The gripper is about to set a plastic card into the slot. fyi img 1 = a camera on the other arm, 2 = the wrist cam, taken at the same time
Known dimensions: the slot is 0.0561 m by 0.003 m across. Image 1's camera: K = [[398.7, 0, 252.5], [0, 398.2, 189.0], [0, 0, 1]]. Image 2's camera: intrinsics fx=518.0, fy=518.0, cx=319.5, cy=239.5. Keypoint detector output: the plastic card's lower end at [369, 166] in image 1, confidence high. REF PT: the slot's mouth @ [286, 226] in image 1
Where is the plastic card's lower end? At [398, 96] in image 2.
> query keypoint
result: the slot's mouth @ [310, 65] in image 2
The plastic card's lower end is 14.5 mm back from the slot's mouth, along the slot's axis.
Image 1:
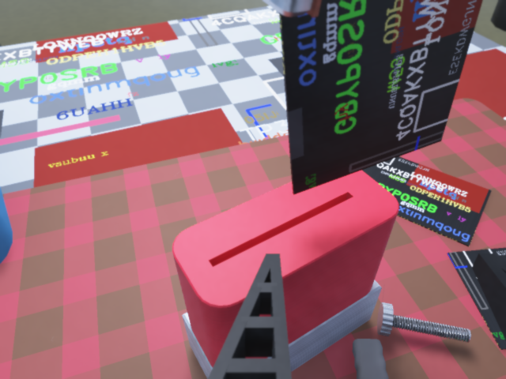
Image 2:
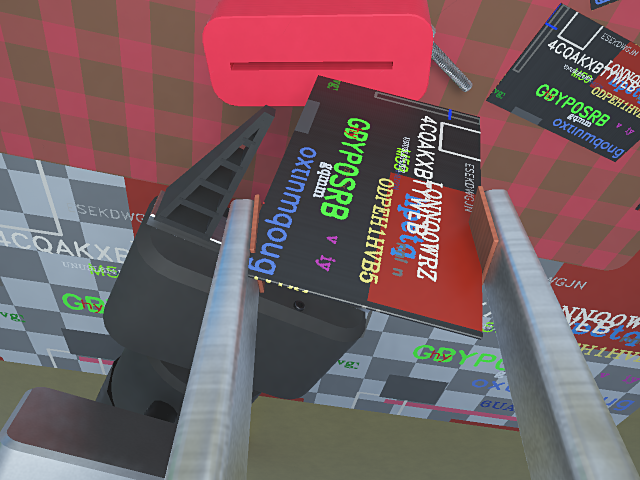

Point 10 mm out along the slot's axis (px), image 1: [287, 204]
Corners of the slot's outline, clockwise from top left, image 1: [208, 260], [348, 191], [353, 196], [212, 267]
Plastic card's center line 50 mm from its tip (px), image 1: [388, 15]
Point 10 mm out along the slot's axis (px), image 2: [307, 80]
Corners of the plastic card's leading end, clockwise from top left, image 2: [322, 75], [475, 115], [474, 117], [321, 78]
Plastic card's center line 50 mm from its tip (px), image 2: [378, 196]
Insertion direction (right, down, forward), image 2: [0.07, -0.71, 0.70]
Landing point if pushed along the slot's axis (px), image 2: [397, 75]
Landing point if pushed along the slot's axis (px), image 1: [361, 198]

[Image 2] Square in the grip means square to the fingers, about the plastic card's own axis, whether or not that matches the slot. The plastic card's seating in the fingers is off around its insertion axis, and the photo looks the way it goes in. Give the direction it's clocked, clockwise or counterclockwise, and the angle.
clockwise, 12°

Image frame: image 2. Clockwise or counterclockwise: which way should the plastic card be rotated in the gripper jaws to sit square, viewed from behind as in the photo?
Counterclockwise

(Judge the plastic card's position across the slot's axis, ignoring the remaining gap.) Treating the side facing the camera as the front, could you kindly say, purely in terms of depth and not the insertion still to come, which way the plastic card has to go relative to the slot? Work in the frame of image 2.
Toward the front

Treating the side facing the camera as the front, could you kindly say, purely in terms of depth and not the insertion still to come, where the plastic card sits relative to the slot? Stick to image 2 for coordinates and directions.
Behind it

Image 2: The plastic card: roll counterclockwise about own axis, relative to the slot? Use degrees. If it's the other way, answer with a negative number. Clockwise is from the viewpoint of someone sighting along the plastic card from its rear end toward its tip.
-12

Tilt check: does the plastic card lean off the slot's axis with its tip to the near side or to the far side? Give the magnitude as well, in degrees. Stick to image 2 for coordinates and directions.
0°

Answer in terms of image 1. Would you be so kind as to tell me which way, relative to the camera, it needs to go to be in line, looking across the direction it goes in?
Toward the camera
